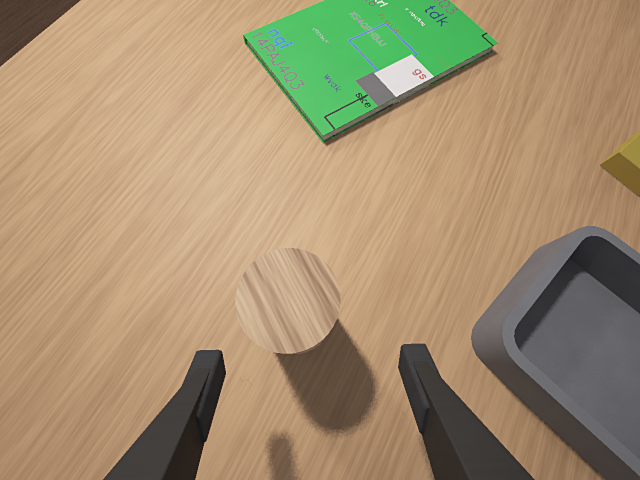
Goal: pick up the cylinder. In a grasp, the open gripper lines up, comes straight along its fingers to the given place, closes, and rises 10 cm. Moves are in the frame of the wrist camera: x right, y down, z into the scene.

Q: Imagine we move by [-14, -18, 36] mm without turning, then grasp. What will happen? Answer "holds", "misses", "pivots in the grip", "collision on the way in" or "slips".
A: holds

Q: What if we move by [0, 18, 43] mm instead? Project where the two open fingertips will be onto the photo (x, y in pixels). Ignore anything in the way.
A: [248, 365] and [379, 360]

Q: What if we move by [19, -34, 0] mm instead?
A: [270, 280] and [444, 276]

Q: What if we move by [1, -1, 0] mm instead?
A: [227, 359] and [402, 353]

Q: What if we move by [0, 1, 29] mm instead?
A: [241, 342] and [384, 338]

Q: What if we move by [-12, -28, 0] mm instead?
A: [194, 295] and [369, 291]

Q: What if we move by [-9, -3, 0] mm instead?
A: [203, 355] and [378, 350]

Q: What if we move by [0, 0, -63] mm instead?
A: [135, 476] and [470, 462]

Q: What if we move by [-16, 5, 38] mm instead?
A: [216, 344] and [352, 340]
